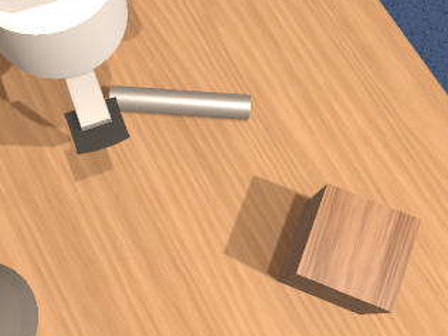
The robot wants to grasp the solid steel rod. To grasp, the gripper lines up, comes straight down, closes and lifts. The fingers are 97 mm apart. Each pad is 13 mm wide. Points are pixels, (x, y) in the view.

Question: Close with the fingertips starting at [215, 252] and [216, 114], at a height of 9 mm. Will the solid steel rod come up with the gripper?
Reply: No.
